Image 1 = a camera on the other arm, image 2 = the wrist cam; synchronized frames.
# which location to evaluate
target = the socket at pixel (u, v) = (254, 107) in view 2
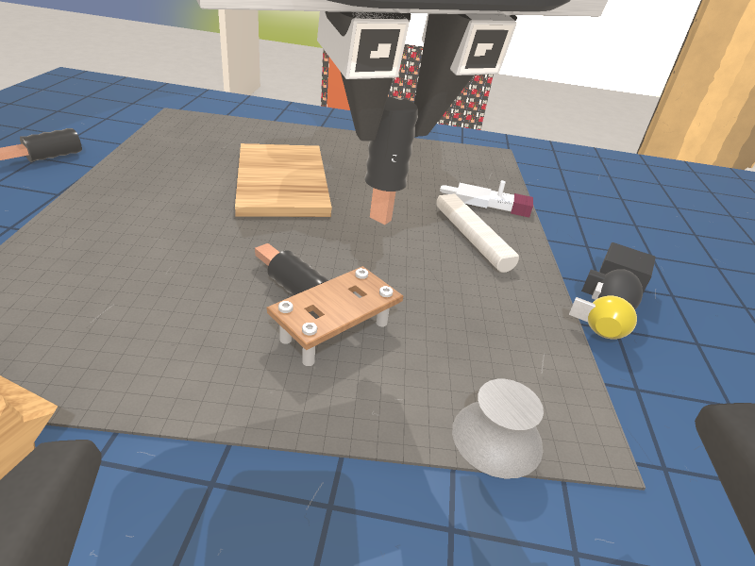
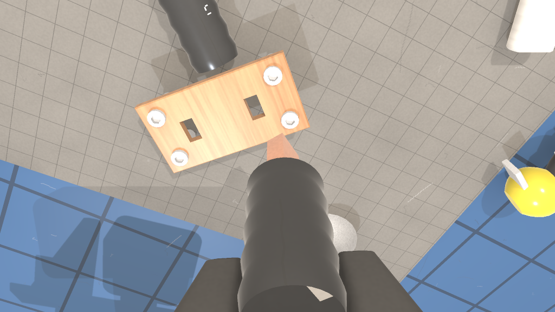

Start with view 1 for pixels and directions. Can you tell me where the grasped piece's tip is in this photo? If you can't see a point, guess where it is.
[380, 219]
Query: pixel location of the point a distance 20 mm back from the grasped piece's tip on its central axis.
[386, 174]
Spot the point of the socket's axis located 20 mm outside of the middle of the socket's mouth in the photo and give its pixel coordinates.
[361, 253]
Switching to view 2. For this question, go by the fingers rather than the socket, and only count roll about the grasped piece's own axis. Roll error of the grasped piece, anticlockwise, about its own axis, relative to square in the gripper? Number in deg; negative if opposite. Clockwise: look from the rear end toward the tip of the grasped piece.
28
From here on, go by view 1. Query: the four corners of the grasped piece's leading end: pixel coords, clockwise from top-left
[369, 217], [375, 213], [391, 221], [385, 225]
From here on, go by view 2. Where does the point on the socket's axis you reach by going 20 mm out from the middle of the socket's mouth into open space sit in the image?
[252, 134]
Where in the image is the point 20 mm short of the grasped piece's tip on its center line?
[286, 198]
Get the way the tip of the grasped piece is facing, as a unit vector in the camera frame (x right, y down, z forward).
[-0.02, -0.53, 0.85]
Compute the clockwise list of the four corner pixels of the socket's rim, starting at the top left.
[243, 99], [256, 94], [265, 116], [252, 120]
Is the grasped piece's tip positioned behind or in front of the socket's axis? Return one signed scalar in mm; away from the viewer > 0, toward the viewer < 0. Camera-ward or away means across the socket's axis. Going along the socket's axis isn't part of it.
-3.1
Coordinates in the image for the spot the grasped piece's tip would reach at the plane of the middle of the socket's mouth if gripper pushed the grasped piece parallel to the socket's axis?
[279, 99]
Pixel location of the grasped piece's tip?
[283, 147]
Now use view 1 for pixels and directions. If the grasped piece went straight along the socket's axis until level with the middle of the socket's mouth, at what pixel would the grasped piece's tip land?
[372, 284]
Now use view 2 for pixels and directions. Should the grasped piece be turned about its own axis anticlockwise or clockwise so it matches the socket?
clockwise
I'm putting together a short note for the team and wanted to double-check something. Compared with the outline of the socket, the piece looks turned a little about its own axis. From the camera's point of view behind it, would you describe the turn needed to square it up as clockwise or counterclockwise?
Clockwise
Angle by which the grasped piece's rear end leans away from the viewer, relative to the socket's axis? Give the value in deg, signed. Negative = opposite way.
2
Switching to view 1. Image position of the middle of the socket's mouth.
[357, 291]
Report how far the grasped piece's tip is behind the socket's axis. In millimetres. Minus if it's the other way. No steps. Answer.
6.1
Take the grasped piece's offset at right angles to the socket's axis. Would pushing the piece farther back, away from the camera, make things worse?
Yes
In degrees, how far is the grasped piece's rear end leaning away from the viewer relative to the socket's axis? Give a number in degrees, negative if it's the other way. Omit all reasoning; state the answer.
-2
